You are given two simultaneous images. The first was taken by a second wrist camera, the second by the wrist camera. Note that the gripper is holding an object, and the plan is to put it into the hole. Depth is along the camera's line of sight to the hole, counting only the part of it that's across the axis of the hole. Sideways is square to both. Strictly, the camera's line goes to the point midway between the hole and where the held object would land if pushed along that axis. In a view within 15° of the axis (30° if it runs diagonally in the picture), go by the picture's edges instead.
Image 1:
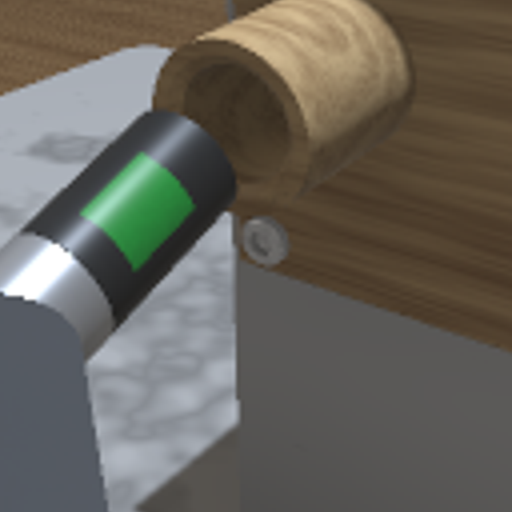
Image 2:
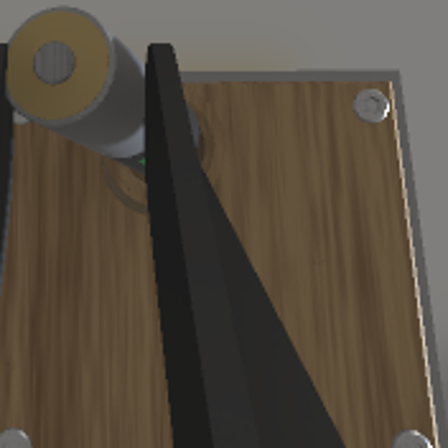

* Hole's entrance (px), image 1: (227, 128)
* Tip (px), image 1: (185, 159)
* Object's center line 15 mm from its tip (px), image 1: (105, 241)
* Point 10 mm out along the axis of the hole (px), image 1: (175, 157)
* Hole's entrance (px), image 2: (163, 143)
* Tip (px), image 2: (157, 133)
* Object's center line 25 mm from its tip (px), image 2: (116, 105)
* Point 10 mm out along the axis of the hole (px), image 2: (168, 135)
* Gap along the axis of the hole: 7.2 mm
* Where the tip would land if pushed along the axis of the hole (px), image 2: (155, 139)
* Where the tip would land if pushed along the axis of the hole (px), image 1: (222, 138)

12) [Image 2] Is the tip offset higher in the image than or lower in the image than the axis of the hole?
Higher

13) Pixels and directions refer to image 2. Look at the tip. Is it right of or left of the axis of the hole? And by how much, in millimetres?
1.5 mm left

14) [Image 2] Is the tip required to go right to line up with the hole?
Yes

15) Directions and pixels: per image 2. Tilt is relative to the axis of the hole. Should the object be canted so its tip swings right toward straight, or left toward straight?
Left

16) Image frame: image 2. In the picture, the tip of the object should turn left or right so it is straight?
left
